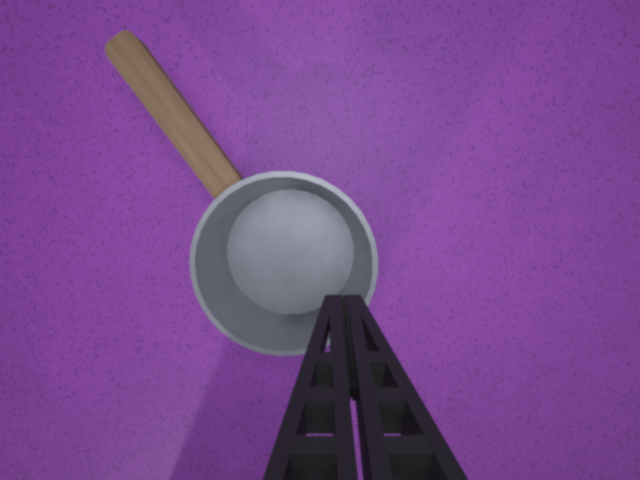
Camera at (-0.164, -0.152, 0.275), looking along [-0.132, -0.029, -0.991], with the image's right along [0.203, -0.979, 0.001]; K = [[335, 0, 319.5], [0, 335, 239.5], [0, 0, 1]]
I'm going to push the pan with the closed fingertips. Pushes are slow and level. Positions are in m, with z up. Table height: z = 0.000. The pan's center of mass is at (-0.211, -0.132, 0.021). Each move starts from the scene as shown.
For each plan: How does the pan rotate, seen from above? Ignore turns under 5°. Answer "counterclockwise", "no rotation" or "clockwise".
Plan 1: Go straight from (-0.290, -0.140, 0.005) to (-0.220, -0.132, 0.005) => no rotation
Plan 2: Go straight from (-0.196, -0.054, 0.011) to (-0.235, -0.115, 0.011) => counterclockwise
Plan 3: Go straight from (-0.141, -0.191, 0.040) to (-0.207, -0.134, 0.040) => no rotation
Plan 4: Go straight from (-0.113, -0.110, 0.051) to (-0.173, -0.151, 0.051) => clockwise
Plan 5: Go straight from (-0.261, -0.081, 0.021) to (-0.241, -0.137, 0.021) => counterclockwise
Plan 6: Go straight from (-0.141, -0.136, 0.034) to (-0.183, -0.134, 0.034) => no rotation
